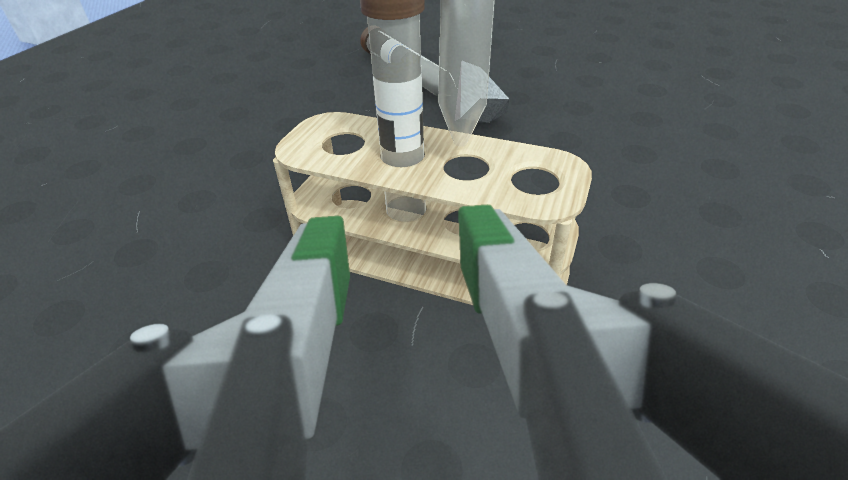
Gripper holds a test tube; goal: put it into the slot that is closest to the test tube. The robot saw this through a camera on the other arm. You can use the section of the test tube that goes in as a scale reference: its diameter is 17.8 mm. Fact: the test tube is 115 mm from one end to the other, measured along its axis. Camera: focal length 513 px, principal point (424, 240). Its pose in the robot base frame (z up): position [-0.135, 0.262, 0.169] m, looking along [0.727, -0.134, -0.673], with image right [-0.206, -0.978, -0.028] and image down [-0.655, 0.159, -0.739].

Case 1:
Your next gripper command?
Tilt the test tube's tail end 13° nearer to the camera, pivoting on its tip. Move the test tube 2.6 mm to the right and 1.3 mm further from the camera. Then push it straight in.

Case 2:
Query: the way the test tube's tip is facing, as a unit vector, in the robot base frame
[-0.20, 0.08, -0.98]

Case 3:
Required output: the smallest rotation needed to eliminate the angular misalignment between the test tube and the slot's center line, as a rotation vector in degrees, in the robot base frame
[-5, -12, 0]

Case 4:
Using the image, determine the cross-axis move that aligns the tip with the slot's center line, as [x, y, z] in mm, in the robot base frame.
[0.6, -2.8, 0.0]

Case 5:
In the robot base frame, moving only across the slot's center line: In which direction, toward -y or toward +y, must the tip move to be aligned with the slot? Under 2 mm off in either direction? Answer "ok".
-y
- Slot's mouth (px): (466, 164)
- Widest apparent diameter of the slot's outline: 46 px
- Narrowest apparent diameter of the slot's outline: 26 px
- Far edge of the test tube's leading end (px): (460, 142)
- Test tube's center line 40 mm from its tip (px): (465, 32)
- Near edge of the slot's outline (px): (466, 178)
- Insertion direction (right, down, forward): [0.03, 0.74, 0.67]
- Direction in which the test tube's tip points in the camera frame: [-0.01, 0.87, 0.50]
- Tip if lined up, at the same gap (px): (467, 142)
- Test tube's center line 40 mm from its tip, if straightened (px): (462, 39)
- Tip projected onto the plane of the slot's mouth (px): (459, 166)
